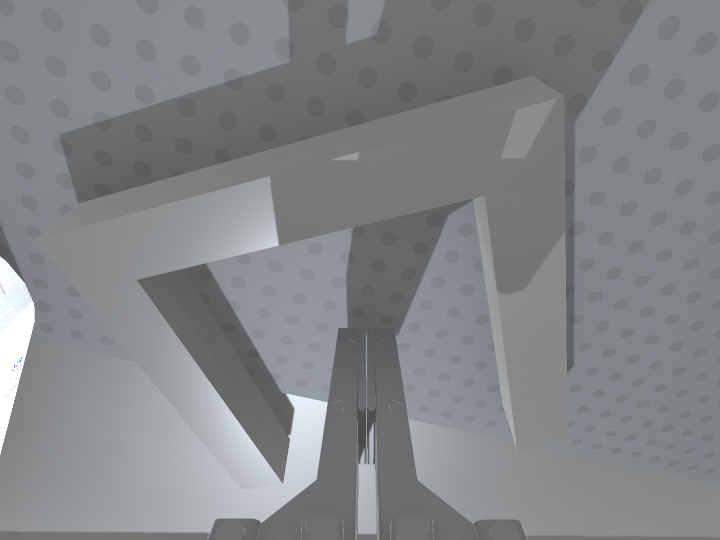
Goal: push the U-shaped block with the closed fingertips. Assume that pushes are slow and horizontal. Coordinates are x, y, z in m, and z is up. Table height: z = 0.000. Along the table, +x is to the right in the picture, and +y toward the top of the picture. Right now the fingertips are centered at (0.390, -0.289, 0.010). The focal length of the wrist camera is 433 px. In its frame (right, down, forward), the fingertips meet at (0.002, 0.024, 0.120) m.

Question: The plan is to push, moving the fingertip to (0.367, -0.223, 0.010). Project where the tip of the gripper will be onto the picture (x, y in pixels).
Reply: (250, 110)

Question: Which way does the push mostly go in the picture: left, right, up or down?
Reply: up

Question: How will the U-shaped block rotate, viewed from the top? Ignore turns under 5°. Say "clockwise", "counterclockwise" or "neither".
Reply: neither
